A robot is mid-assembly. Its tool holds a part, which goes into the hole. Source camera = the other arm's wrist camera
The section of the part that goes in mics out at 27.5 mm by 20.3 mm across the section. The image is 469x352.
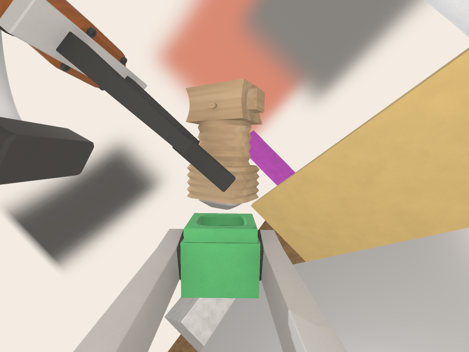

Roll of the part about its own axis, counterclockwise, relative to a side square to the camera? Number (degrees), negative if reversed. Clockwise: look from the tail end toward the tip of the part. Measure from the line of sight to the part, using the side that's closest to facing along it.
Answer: -33

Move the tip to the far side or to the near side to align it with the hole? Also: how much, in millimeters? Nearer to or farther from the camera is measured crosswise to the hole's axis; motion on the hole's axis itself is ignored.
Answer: Hard to tell from this view: somewhere between 6.0 mm to the near side and 4.0 mm to the far side. I'd look again from closer, or from another side.

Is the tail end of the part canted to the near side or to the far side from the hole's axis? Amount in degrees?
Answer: Near side, 1 deg

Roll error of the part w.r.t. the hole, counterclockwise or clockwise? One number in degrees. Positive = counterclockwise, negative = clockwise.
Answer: -31

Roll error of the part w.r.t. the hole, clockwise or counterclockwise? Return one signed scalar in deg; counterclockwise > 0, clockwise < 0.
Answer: -31

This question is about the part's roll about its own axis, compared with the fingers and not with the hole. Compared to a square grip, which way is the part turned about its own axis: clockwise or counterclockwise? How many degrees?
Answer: Clockwise, 31 deg
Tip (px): [222, 206]
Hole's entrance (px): [222, 220]
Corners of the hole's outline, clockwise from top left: [201, 215], [243, 215], [245, 225], [196, 224]
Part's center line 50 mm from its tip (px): [224, 127]
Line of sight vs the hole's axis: 74 deg
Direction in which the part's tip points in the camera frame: [-0.02, 0.99, 0.13]
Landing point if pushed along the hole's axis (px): [222, 219]
